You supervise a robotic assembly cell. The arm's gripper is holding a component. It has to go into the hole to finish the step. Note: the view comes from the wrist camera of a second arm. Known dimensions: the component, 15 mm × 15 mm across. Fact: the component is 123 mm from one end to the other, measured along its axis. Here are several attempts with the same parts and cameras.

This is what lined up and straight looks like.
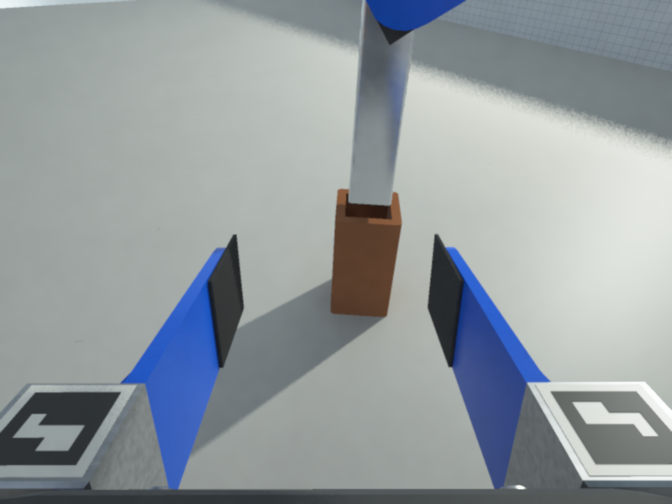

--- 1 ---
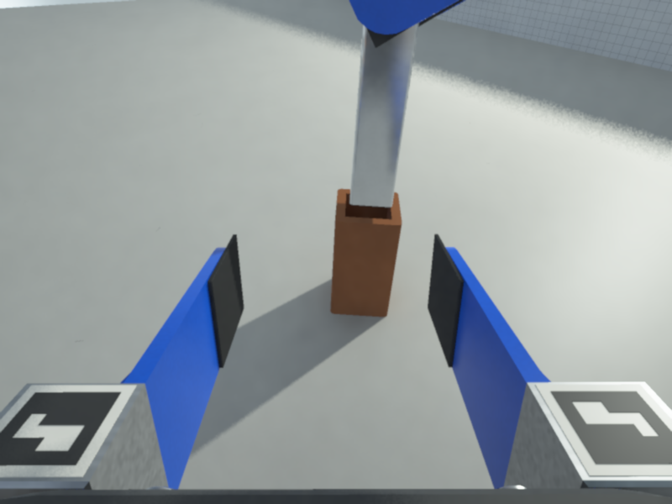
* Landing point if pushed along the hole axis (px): (369, 206)
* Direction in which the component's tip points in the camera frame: [-0.05, 0.79, 0.61]

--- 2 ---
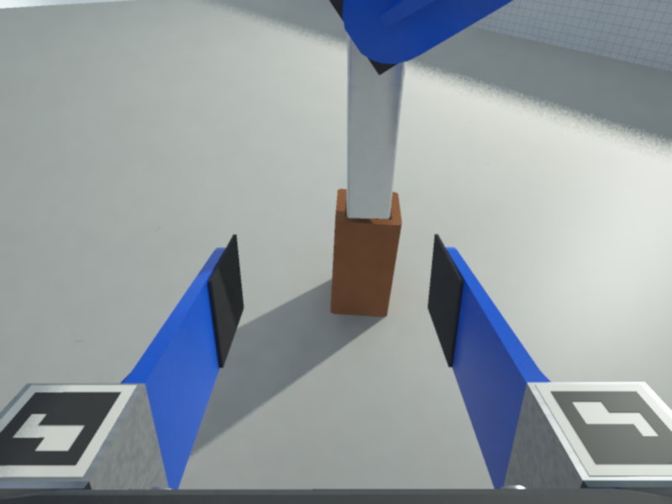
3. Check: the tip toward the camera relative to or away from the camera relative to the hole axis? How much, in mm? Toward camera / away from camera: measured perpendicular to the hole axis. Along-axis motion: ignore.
Toward, 4.7 mm
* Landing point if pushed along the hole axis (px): (367, 212)
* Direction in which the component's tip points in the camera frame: [0.01, 0.66, 0.75]

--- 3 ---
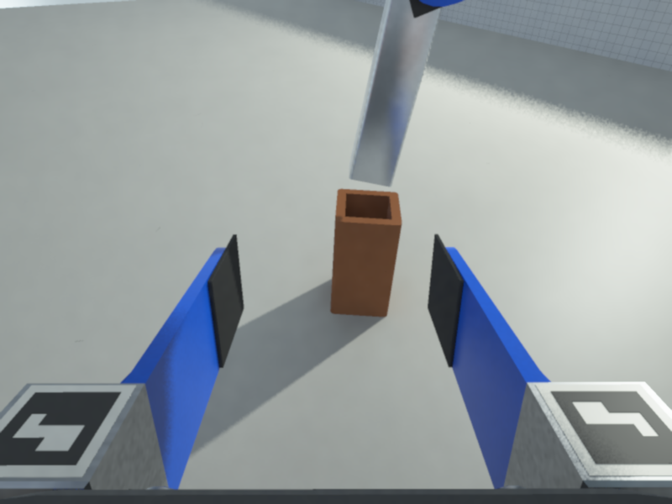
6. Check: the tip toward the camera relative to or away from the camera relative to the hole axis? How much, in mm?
Away, 0.4 mm
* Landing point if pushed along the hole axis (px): (366, 205)
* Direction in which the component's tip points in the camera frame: [-0.19, 0.83, 0.53]
